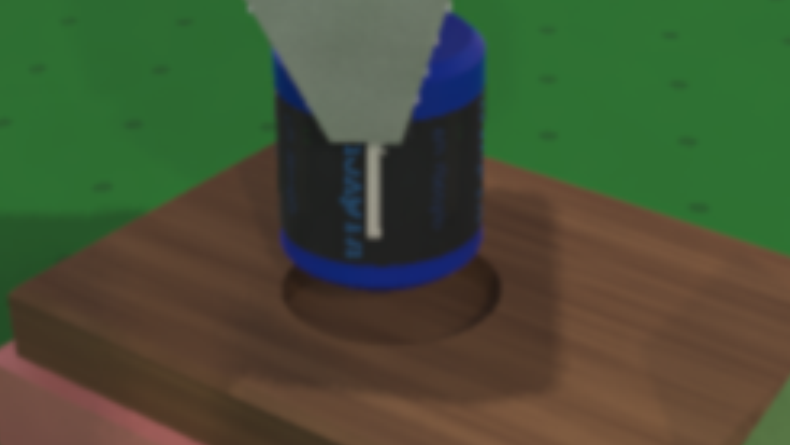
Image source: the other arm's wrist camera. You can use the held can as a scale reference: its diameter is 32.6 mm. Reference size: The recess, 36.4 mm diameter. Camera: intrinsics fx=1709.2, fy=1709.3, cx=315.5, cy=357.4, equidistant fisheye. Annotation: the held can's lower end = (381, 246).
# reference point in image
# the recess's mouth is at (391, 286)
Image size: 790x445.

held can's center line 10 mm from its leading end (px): (380, 191)
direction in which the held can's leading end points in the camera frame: [0.03, 0.84, 0.55]
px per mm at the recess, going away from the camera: 3.1
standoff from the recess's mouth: 7.4 mm
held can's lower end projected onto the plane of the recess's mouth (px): (381, 285)

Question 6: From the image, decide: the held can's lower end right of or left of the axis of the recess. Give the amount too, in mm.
1.7 mm left

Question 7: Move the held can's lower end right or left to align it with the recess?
right
